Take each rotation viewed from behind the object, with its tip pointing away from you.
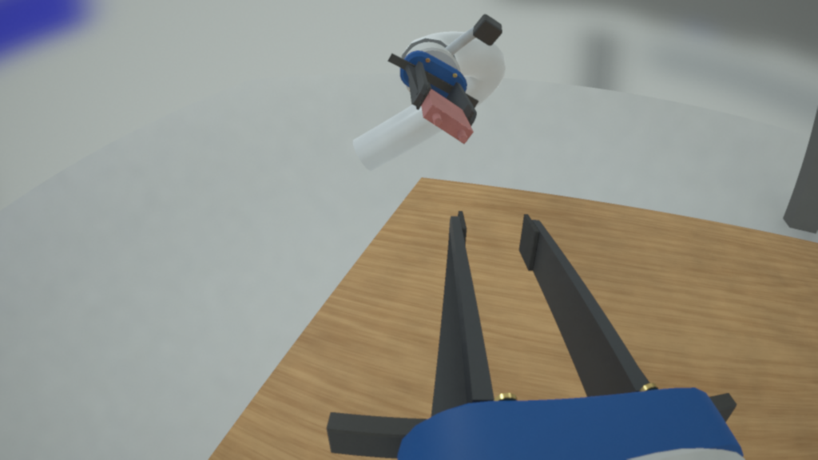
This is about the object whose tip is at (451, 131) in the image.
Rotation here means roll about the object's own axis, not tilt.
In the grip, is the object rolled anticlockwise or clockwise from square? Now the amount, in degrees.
anticlockwise, 5°
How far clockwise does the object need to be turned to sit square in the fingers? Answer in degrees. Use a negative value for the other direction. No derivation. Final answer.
5
